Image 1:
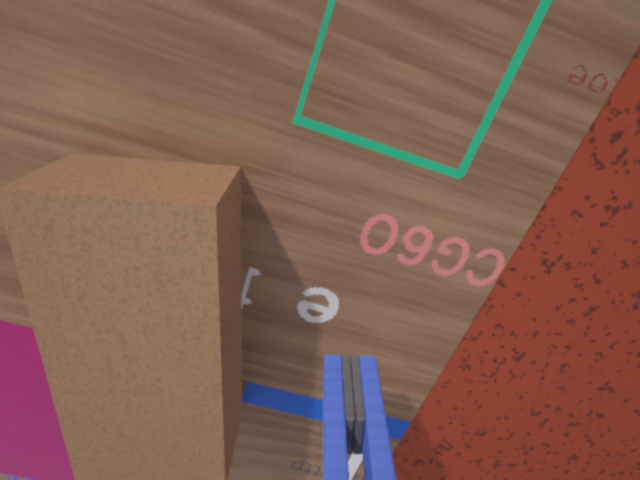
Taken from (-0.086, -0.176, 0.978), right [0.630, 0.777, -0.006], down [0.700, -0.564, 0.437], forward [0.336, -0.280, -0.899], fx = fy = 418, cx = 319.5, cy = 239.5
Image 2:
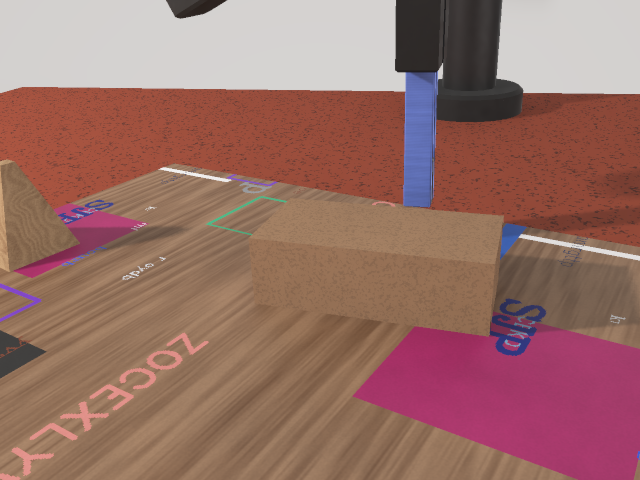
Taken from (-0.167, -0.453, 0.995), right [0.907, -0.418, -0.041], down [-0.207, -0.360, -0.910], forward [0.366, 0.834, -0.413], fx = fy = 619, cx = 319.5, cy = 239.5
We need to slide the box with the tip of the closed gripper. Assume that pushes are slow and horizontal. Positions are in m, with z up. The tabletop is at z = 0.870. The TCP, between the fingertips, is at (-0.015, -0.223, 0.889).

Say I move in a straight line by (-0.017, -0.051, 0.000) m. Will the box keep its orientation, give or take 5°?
No
